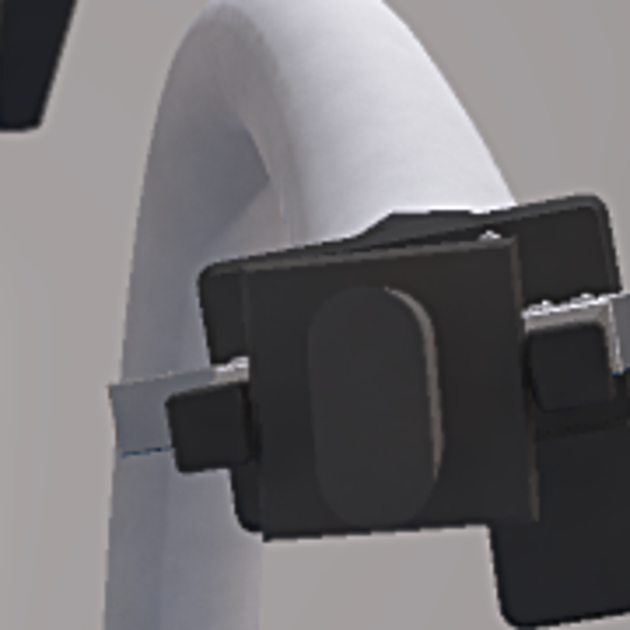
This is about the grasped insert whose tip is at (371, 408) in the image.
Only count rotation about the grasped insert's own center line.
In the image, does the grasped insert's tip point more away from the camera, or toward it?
toward
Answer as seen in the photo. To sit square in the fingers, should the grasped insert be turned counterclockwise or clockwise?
counterclockwise
